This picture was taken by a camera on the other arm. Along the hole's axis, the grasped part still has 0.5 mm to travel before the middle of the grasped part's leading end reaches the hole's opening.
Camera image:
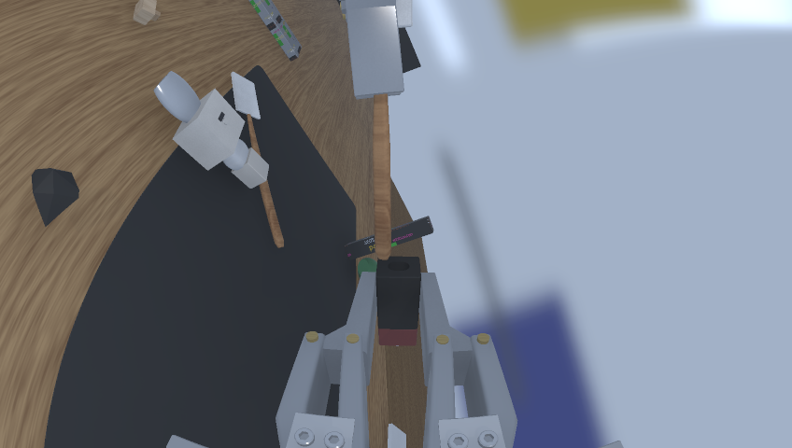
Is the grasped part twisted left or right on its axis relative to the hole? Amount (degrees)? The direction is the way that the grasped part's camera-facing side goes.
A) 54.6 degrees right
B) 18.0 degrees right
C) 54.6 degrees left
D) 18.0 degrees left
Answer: D
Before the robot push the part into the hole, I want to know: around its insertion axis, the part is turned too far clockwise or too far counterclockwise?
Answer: Too far clockwise
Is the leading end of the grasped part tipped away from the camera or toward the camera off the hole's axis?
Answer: Toward
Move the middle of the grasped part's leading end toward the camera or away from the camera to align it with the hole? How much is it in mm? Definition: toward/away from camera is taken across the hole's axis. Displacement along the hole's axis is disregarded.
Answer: 6.3 mm toward
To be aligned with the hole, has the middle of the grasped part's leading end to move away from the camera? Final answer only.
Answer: No
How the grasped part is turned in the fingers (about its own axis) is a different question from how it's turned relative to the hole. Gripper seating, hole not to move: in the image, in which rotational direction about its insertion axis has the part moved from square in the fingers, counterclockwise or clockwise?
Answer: Clockwise
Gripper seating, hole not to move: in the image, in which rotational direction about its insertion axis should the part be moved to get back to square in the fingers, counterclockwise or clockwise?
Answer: Counterclockwise
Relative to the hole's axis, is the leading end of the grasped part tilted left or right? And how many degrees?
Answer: 0.4 degrees right
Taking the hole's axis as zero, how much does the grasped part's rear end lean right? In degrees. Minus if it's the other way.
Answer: -0.4
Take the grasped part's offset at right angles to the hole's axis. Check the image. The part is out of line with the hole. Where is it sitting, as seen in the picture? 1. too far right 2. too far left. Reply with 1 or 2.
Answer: 2
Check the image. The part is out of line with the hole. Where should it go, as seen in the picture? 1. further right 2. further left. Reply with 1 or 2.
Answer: 1
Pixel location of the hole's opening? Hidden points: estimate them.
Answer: [398, 266]
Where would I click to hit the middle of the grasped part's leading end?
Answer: [383, 258]
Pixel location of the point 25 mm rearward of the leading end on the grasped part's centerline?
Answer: [382, 211]
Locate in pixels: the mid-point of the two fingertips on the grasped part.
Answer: [378, 95]
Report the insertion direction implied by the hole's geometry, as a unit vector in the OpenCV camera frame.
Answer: [0.00, 0.89, 0.45]
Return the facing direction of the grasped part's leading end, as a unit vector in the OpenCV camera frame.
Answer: [0.01, 0.95, 0.31]
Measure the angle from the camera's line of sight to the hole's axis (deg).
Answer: 55.0
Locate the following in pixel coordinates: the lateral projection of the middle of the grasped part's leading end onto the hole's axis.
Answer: [398, 265]
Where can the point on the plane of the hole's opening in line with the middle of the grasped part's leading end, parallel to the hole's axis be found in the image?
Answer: [383, 259]
